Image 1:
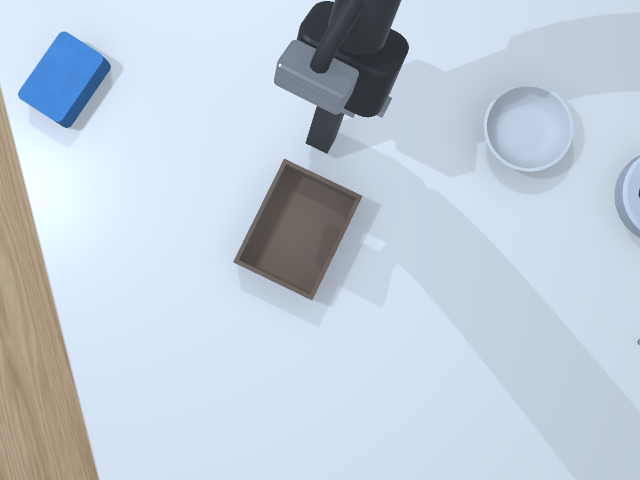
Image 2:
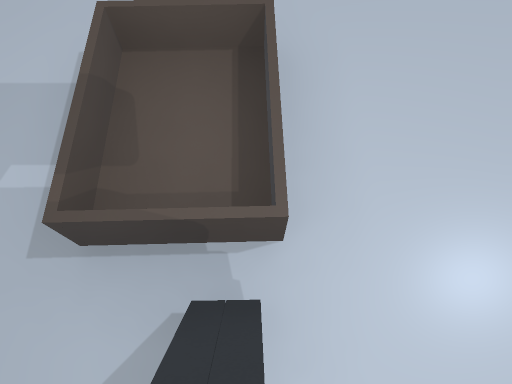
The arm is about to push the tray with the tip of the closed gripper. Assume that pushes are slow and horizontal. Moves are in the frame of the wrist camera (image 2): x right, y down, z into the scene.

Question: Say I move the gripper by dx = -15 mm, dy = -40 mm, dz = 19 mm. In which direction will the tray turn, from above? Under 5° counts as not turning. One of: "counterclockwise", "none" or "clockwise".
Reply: none
